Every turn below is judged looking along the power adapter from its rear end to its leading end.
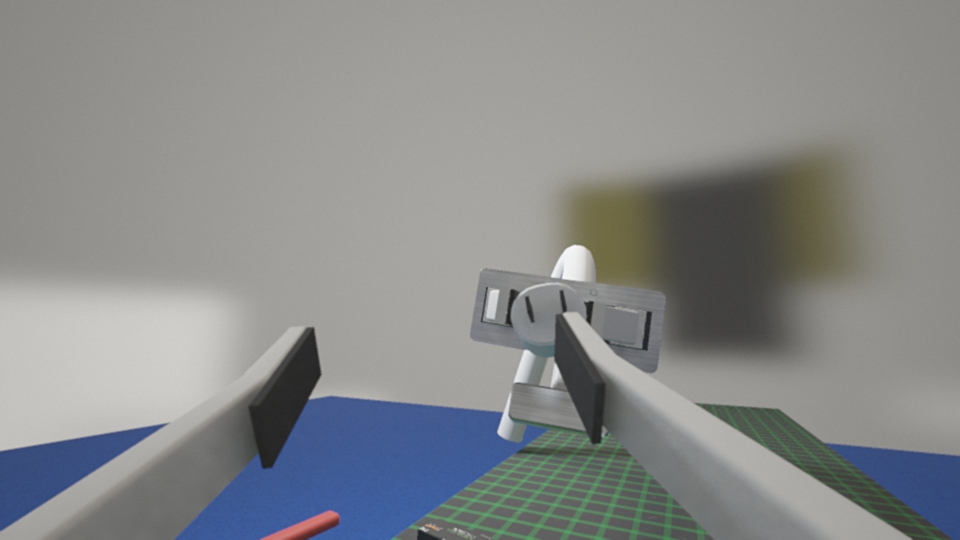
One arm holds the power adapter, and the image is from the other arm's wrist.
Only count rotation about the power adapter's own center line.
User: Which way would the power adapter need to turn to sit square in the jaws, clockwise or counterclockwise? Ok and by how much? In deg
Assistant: Counterclockwise, 19°

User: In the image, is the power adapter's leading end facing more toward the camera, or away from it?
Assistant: Toward

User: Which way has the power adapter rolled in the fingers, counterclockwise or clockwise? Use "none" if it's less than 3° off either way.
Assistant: Clockwise
